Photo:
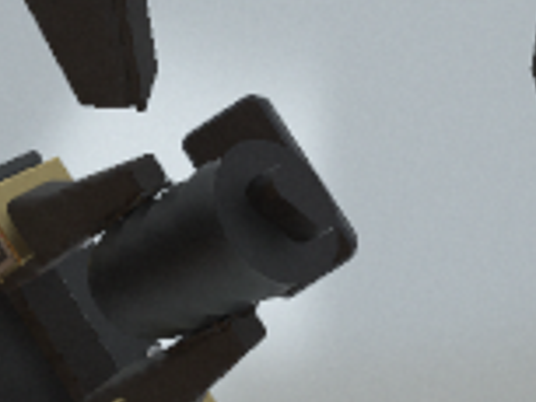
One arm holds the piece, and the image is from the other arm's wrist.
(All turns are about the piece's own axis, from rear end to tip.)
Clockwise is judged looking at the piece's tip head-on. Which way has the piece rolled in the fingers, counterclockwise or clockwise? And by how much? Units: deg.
26 degrees counterclockwise

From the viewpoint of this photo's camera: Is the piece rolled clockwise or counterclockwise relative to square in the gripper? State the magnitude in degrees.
26 degrees counterclockwise

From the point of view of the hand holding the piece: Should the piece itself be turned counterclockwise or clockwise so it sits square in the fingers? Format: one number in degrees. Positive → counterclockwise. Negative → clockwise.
26

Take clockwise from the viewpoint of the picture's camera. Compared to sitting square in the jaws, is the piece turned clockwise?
No
